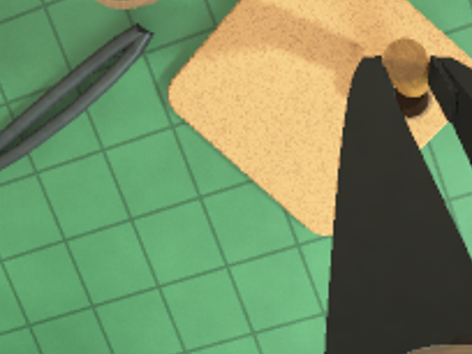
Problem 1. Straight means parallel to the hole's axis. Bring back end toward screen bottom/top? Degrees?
Toward screen bottom, 17.5°
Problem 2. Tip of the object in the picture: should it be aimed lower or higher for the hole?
higher
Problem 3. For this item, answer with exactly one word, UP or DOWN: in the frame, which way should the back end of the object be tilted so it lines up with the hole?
DOWN
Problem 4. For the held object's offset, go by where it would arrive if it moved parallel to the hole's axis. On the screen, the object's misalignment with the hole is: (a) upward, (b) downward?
(a) upward
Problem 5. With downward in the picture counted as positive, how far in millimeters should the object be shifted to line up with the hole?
+8 mm
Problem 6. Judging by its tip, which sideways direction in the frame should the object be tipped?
Left
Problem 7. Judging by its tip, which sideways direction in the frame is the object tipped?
Right
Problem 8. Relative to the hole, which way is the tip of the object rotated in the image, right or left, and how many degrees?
Right, 8.6 degrees
